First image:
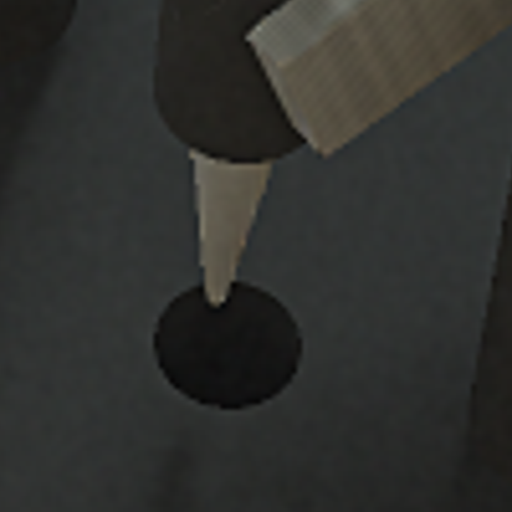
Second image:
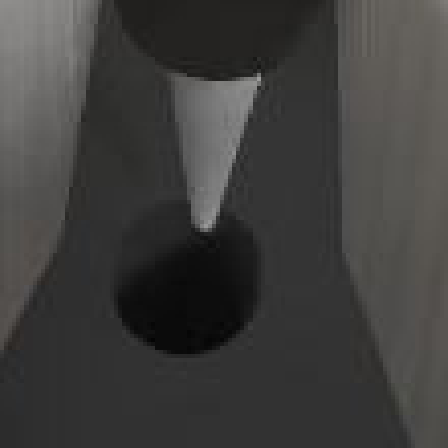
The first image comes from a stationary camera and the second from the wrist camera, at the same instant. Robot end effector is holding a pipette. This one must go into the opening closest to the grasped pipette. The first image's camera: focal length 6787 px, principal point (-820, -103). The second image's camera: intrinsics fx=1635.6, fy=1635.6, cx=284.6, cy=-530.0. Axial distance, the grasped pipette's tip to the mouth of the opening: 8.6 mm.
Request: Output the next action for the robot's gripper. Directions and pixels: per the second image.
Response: It's lined up and straight, so guide it straight in.
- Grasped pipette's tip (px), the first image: (216, 295)
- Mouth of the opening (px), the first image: (227, 344)
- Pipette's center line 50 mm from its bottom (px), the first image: (250, 8)
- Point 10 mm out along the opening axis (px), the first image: (234, 291)
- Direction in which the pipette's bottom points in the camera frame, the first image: [0.07, 0.54, 0.84]
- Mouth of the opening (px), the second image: (186, 274)
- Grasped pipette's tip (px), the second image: (204, 219)
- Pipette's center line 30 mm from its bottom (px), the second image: (217, 31)
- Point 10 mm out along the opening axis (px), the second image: (189, 222)
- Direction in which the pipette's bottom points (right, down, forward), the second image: [-0.06, 0.76, 0.65]
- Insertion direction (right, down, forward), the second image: [-0.06, 0.76, 0.65]
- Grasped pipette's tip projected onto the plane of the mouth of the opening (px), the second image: (201, 263)
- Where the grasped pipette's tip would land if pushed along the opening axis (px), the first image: (211, 340)
